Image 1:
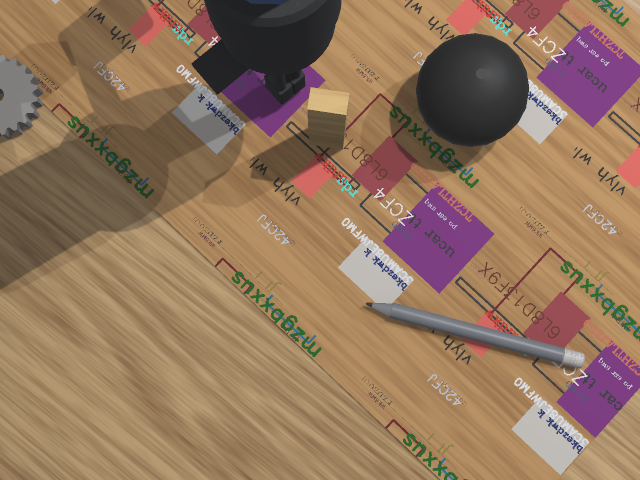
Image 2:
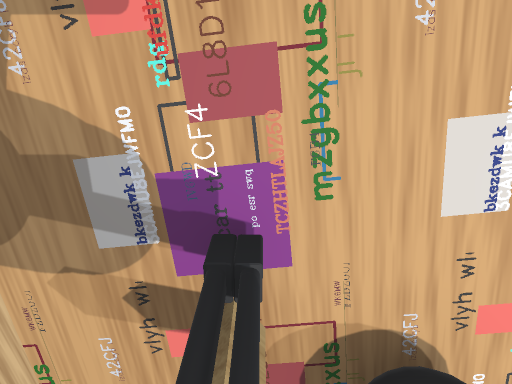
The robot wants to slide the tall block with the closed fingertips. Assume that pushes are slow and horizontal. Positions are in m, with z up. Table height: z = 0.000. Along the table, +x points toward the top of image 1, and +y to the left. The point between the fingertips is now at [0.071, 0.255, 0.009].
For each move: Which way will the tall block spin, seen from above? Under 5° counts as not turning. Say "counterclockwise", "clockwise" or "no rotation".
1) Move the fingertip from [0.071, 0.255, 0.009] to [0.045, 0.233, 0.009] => counterclockwise
